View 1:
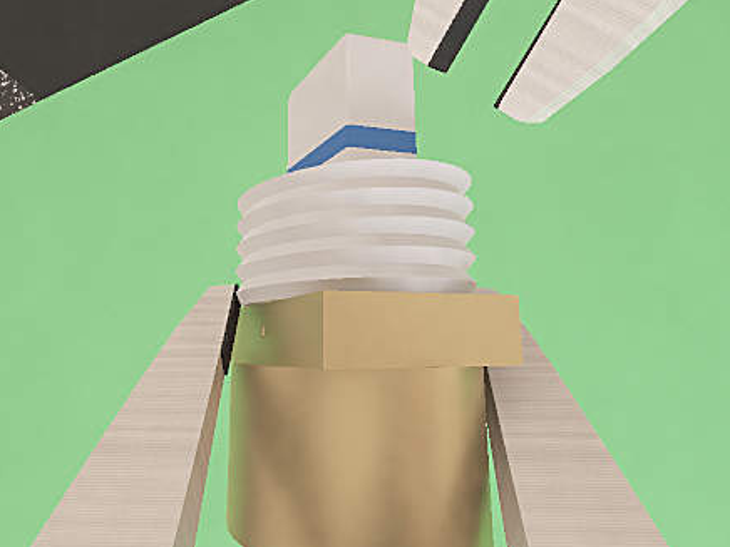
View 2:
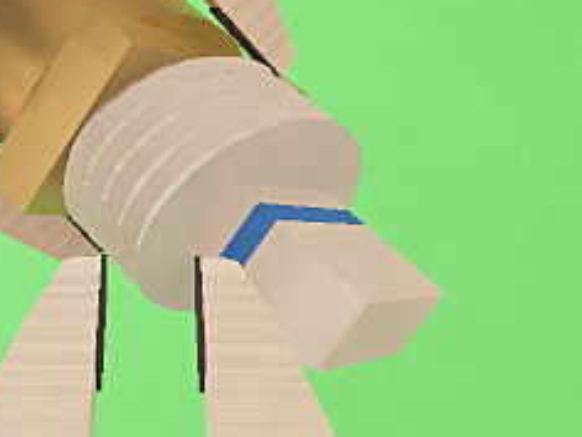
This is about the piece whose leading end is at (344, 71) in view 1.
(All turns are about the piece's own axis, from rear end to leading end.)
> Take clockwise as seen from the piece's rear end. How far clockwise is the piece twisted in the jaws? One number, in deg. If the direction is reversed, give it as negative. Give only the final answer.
23
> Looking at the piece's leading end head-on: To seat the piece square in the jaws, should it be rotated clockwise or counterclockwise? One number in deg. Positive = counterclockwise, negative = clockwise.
-23
